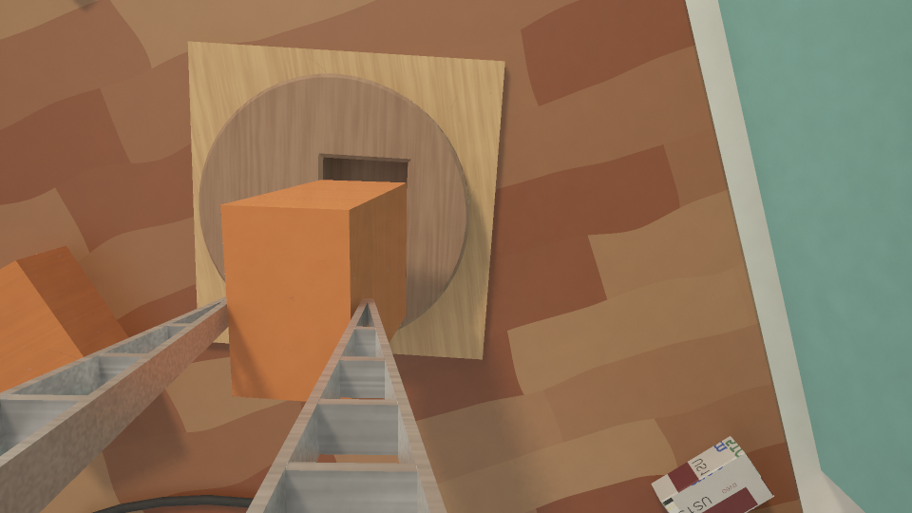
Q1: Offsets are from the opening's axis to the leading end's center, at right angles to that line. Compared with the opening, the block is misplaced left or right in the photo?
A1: Right
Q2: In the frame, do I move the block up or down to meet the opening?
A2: up
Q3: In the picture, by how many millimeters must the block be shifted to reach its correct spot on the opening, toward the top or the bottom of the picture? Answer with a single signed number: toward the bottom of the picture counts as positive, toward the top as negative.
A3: -4.6 mm
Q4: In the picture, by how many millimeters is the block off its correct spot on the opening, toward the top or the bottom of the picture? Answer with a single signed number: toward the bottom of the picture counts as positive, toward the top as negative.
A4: +4.6 mm
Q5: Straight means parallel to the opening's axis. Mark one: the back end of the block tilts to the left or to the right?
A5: left
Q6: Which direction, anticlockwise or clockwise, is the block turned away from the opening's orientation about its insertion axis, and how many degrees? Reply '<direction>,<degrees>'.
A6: anticlockwise,2.2
